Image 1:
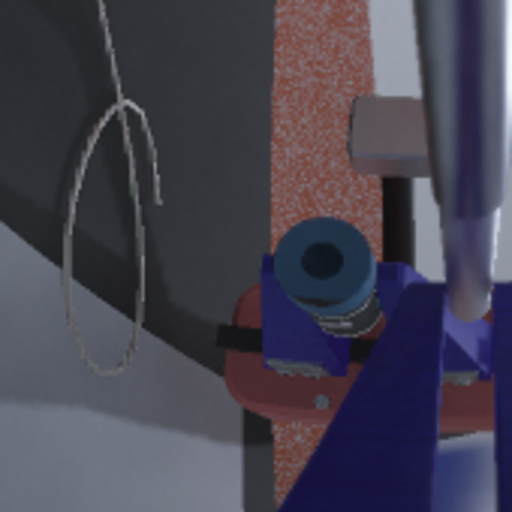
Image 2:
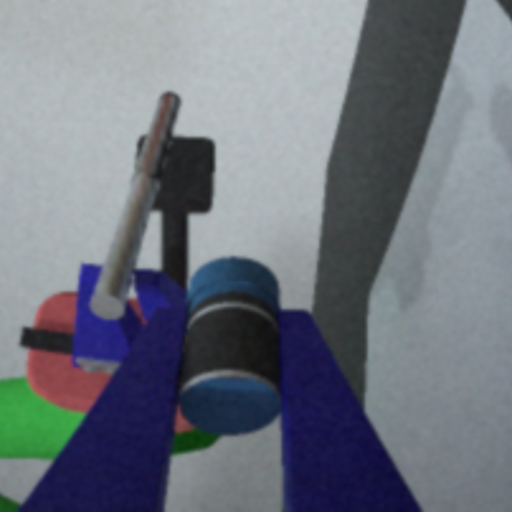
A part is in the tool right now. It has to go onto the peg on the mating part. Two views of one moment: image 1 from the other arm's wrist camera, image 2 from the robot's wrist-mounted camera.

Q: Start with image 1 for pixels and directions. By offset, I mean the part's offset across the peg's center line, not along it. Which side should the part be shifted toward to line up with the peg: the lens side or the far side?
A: the lens side
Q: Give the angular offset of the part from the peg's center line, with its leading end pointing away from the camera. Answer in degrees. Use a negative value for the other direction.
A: 0
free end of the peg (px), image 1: (468, 302)
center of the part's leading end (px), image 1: (322, 260)
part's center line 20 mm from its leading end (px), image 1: (337, 286)
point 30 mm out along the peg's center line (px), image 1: (468, 333)
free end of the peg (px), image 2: (107, 307)
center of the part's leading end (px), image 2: (233, 290)
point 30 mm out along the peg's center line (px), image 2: (77, 401)
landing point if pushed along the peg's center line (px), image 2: (233, 289)
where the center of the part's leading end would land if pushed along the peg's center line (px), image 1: (322, 260)
